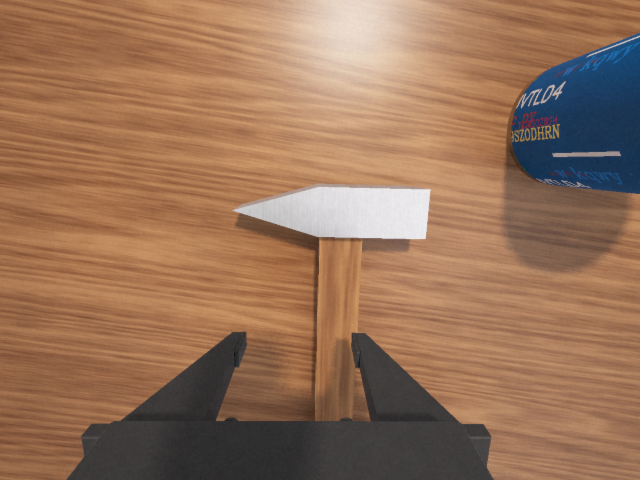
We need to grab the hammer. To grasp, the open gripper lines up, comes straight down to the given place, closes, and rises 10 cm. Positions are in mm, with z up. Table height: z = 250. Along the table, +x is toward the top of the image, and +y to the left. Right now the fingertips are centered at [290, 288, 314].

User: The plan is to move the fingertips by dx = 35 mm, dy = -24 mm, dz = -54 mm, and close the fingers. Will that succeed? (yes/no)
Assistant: yes
